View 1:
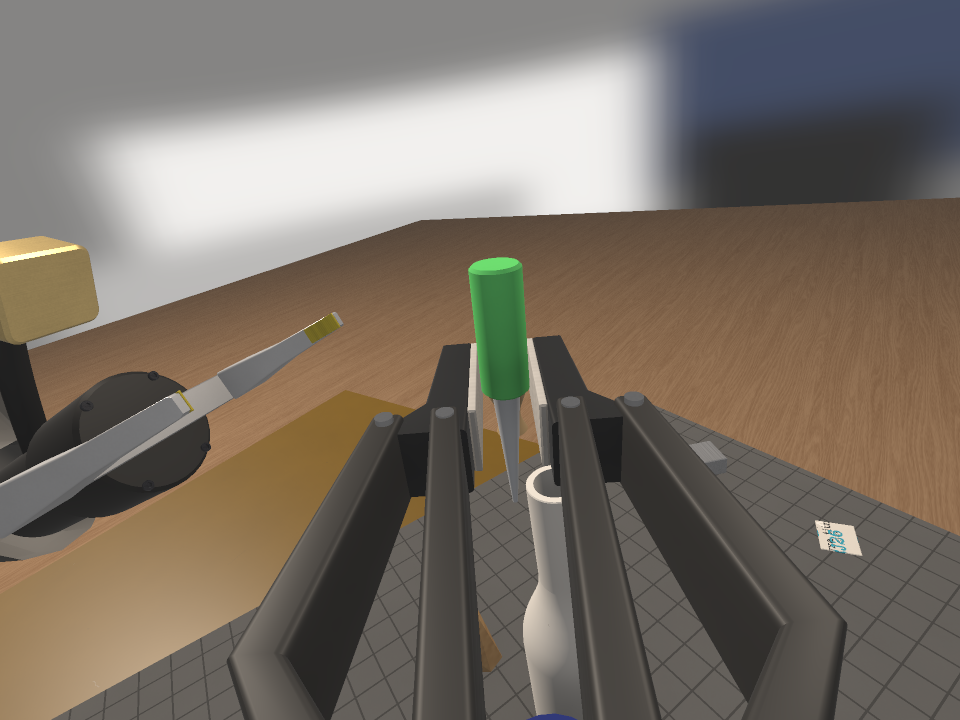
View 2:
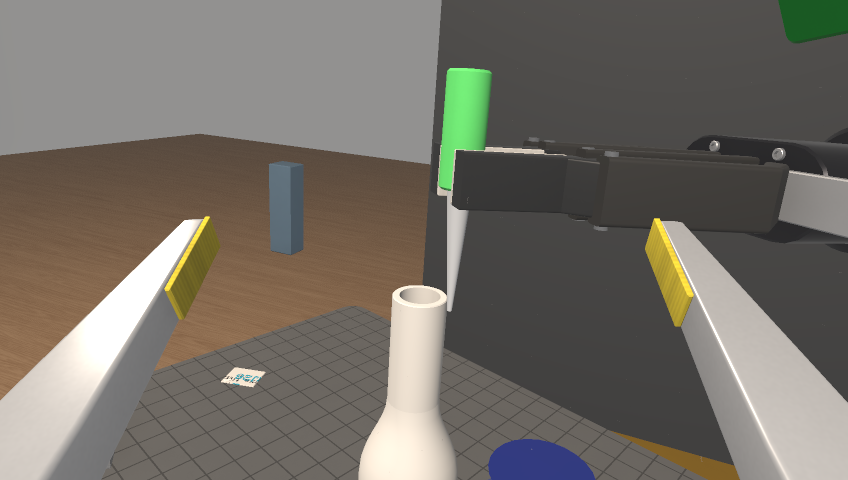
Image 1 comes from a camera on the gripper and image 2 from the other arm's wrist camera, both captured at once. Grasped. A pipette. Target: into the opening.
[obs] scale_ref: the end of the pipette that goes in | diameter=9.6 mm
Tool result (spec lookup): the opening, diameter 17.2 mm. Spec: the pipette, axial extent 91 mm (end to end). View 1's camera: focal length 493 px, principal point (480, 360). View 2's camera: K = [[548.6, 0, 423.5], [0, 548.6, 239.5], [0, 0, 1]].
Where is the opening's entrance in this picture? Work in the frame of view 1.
(555, 482)
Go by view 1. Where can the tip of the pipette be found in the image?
(515, 500)
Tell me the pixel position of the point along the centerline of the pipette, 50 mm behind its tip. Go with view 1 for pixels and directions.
(505, 384)
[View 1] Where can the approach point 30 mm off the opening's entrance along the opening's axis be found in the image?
(547, 416)
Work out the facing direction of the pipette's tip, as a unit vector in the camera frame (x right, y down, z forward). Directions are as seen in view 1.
[0.10, 0.90, 0.43]
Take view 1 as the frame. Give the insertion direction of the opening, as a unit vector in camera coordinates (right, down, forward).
[0.15, 0.90, 0.41]
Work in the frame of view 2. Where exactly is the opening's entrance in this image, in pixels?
(420, 295)
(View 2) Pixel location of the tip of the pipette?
(449, 310)
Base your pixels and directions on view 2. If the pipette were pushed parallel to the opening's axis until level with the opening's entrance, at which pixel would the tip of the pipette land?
(449, 310)
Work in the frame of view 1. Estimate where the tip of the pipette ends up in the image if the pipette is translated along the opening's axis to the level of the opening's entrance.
(515, 501)
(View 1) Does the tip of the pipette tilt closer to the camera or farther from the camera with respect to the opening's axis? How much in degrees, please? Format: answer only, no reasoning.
farther, 1 deg
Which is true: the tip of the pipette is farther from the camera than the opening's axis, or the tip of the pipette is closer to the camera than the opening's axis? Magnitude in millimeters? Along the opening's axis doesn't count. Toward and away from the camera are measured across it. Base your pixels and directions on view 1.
closer, 8.2 mm
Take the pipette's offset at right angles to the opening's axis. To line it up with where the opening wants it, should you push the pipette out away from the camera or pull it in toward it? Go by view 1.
Push out
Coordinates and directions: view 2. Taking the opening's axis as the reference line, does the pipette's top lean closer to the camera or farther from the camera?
farther
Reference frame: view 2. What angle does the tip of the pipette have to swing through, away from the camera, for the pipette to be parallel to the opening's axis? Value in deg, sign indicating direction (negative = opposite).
3
